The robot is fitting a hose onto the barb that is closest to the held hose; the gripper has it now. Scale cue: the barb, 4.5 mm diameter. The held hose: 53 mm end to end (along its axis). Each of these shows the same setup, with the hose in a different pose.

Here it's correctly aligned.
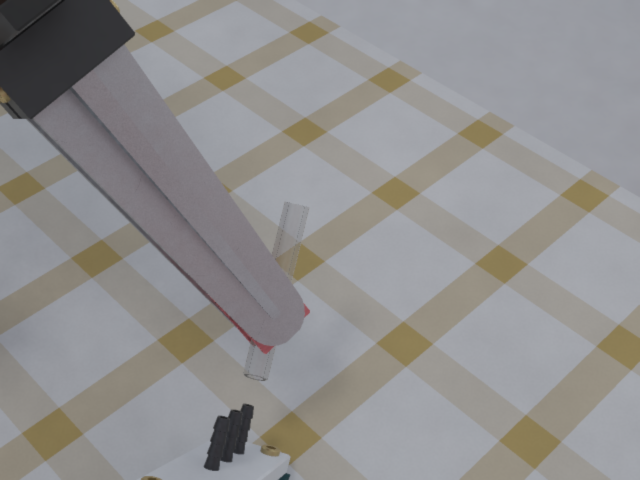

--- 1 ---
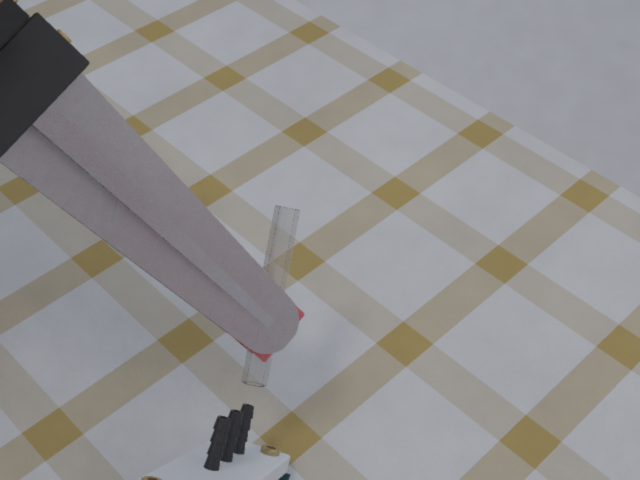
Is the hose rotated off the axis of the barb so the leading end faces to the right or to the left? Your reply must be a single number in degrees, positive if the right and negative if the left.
3
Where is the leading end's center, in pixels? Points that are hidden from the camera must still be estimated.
(253, 384)
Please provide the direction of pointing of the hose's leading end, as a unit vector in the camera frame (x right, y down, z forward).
[-0.19, 0.98, -0.01]
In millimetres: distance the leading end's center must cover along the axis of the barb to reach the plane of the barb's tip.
7.1 mm

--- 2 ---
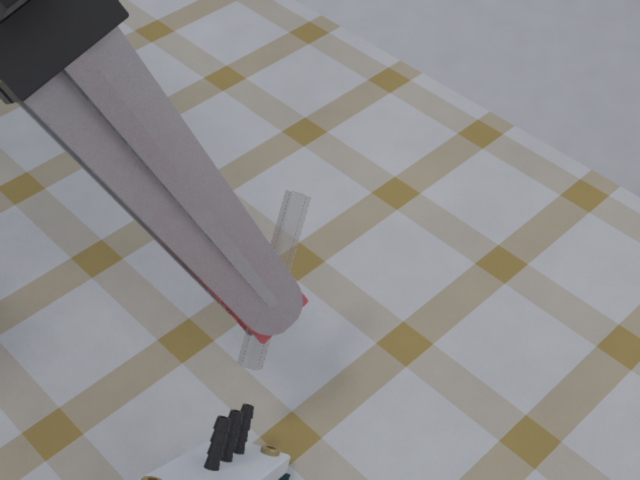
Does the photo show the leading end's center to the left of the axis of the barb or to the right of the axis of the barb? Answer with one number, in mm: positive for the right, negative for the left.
-2.4
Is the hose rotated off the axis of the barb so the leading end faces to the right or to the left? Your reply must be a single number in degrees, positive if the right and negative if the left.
-2
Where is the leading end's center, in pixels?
(249, 365)
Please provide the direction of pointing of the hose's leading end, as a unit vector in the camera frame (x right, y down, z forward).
[-0.28, 0.96, 0.11]
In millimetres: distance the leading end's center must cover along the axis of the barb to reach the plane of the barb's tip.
12.1 mm

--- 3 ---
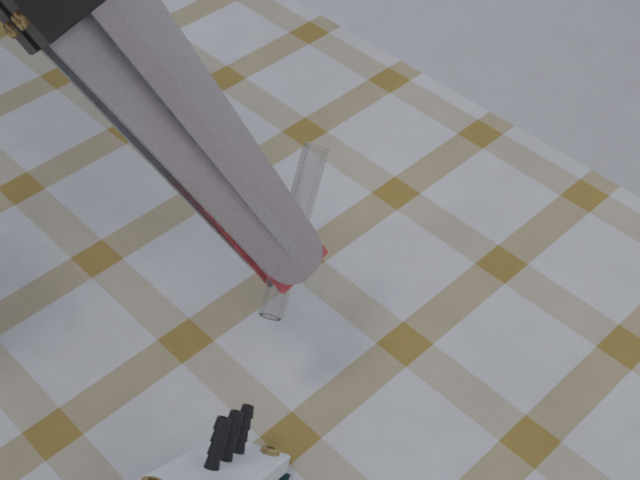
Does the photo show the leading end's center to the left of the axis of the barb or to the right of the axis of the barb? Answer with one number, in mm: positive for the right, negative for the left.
0.1
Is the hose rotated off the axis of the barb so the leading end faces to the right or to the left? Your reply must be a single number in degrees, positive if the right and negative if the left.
-2
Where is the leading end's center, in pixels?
(270, 316)
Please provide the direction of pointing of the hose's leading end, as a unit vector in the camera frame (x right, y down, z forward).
[-0.26, 0.96, 0.12]
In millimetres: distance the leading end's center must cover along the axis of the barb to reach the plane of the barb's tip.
27.3 mm

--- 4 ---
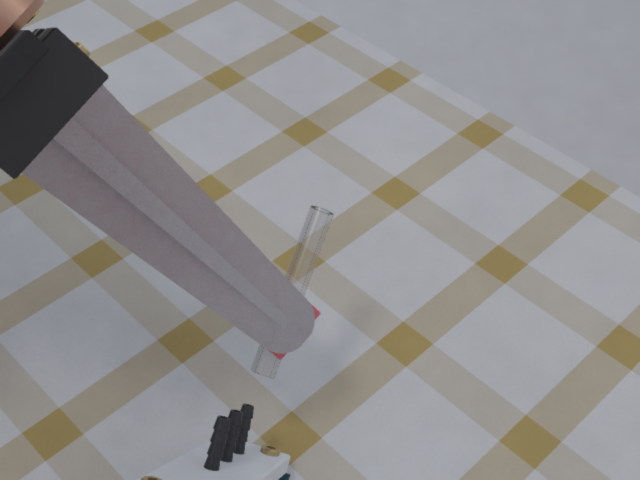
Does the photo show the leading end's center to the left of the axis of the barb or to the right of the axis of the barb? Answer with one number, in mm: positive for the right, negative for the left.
1.8
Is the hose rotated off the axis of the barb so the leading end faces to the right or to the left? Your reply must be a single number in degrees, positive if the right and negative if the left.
-7
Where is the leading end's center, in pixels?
(262, 374)
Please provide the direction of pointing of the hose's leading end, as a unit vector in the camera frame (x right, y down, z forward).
[-0.34, 0.93, -0.13]
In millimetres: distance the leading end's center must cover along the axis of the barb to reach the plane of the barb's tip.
9.8 mm

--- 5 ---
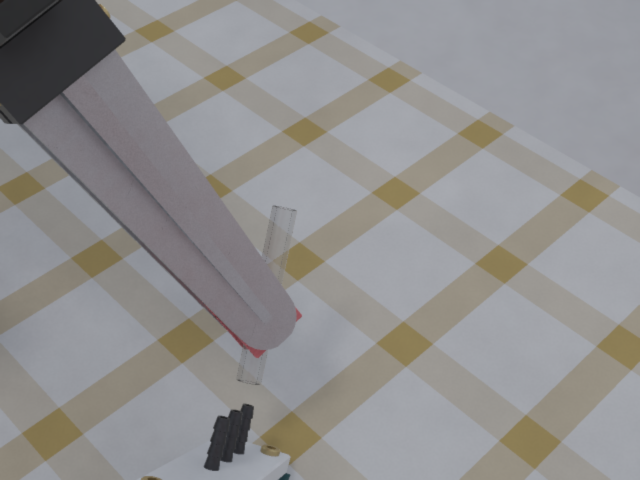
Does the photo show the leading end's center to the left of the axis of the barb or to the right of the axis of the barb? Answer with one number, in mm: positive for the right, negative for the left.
-1.6
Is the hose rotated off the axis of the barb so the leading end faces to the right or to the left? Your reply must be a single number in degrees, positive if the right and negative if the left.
2
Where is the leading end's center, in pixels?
(248, 382)
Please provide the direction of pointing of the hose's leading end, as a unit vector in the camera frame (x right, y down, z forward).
[-0.20, 0.98, -0.06]
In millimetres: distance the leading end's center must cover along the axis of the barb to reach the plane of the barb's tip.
6.9 mm

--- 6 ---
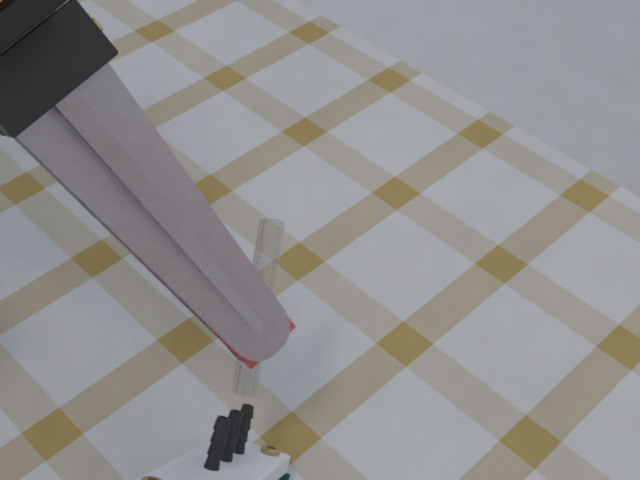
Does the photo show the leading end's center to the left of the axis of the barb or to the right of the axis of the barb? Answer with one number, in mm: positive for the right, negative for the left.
-2.1
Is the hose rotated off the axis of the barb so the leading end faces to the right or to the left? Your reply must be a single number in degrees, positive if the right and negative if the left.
4
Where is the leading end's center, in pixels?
(244, 393)
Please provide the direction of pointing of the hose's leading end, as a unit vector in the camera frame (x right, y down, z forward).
[-0.17, 0.98, 0.09]
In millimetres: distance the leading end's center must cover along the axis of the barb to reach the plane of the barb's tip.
2.9 mm

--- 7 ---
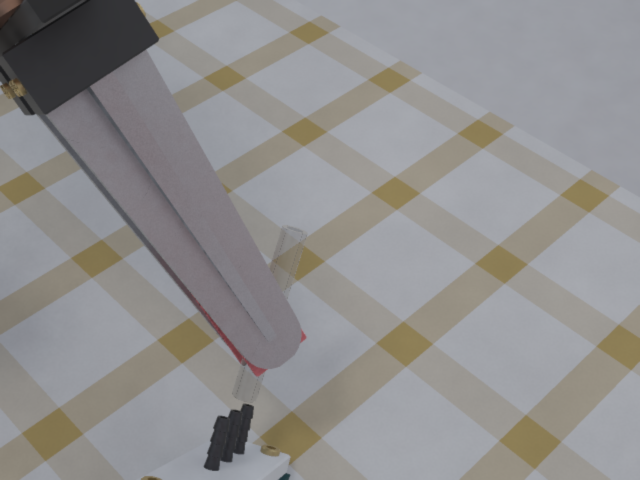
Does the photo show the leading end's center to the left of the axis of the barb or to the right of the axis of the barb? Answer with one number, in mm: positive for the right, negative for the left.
-1.9
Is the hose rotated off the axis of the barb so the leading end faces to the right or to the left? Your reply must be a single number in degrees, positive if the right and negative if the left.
-3
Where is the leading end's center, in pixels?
(244, 397)
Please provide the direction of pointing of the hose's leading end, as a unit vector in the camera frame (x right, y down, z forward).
[-0.29, 0.94, 0.18]
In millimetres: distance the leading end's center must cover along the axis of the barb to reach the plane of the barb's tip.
2.2 mm
